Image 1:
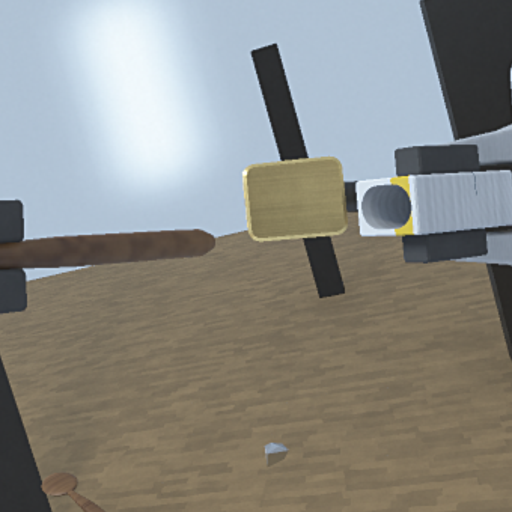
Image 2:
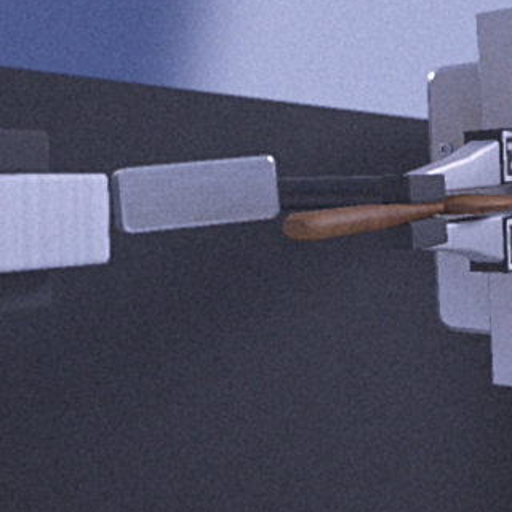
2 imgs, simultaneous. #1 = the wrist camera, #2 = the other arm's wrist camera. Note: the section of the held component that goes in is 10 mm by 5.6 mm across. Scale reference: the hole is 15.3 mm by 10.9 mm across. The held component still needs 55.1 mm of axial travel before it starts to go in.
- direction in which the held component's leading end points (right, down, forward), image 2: [-0.68, 0.04, -0.73]
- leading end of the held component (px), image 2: (294, 227)
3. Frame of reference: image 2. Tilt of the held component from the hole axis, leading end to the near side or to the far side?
near side
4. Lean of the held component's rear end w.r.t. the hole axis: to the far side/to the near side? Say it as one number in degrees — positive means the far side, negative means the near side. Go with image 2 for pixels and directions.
9.0
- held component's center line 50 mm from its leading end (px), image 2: (401, 212)
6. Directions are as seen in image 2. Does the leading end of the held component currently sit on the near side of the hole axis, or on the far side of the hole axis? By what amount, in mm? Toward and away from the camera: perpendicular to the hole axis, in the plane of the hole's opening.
far side, 1 mm
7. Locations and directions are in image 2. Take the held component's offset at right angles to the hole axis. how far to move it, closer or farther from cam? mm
closer, 1 mm
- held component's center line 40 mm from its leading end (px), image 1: (47, 252)
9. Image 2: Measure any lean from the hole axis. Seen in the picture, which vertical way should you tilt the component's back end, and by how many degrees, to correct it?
Down, 2.0°
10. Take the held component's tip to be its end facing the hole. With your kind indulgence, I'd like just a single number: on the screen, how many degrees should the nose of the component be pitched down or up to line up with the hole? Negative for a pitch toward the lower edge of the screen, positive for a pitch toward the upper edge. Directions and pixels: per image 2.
+2.0°
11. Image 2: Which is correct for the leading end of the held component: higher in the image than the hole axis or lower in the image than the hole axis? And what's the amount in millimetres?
lower, 4 mm
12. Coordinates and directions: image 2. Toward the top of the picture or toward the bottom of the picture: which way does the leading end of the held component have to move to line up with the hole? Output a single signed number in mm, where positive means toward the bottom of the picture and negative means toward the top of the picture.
-4
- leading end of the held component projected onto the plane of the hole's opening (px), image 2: (75, 242)
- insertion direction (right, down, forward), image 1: [0.89, -0.05, 0.46]
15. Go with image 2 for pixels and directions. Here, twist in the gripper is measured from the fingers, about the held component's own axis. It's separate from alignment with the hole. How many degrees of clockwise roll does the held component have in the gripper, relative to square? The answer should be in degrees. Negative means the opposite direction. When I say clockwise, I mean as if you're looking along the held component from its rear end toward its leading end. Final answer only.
0.0
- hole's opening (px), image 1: (385, 207)
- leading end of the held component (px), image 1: (205, 241)
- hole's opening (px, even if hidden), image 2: (77, 217)
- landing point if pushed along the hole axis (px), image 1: (389, 224)
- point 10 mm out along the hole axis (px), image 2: (124, 215)
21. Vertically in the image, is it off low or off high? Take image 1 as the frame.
Low
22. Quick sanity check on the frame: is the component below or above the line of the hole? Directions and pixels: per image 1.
Below
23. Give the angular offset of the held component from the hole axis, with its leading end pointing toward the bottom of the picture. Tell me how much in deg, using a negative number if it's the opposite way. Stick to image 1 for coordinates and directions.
1.2
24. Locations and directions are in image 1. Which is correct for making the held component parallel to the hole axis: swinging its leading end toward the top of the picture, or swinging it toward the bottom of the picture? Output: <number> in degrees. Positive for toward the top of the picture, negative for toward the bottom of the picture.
1.2
